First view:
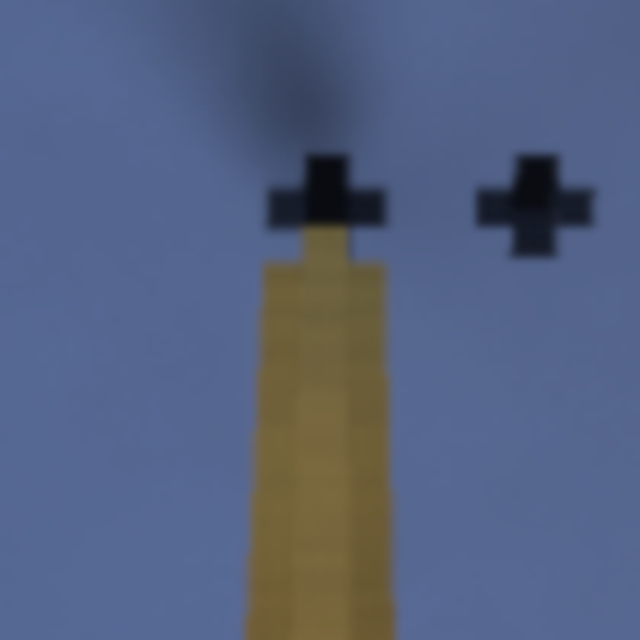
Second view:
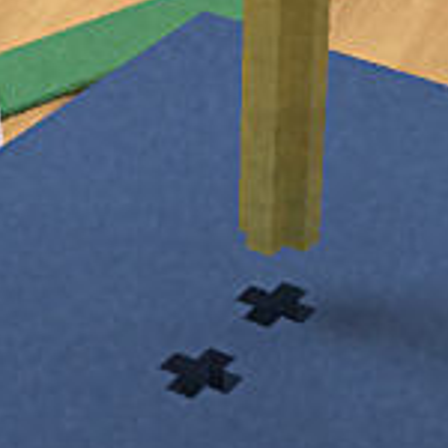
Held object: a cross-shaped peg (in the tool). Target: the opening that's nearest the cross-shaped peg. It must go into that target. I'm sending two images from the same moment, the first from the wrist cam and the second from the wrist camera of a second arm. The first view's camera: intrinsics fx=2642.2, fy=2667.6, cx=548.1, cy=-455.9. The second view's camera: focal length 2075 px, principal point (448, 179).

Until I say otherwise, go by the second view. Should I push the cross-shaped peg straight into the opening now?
Yes. It's lined up and straight, so guide it straight in.
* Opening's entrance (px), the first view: (326, 208)
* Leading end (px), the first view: (323, 282)
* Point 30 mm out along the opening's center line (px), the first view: (321, 469)
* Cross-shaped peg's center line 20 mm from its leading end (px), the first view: (321, 462)
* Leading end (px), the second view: (278, 234)
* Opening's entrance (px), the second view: (275, 304)
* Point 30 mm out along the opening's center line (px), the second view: (282, 76)
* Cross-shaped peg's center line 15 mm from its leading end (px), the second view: (282, 120)
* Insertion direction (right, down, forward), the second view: [-0.07, 0.85, 0.51]
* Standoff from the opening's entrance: 9.6 mm
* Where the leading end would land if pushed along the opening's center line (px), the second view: (276, 304)
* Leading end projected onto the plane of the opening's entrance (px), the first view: (325, 207)

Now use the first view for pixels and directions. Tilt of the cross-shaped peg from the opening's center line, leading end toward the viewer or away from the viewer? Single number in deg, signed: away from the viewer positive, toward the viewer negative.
0
